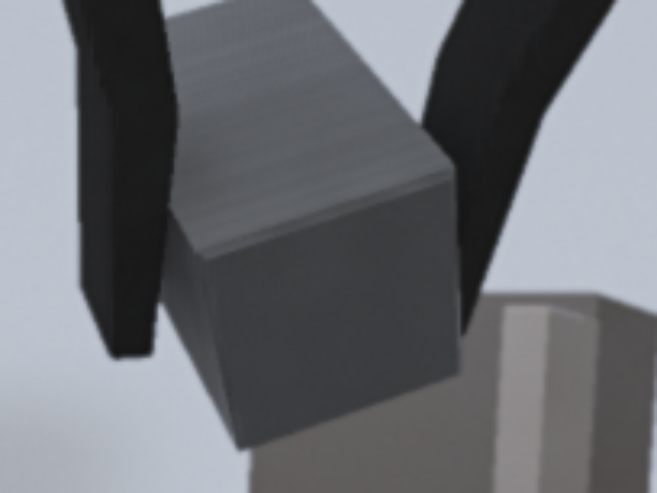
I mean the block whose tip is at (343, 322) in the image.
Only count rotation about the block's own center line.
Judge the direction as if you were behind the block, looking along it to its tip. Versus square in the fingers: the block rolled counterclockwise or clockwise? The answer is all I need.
clockwise
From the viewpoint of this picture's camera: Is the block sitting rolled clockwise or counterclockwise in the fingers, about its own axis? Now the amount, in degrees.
17° counterclockwise
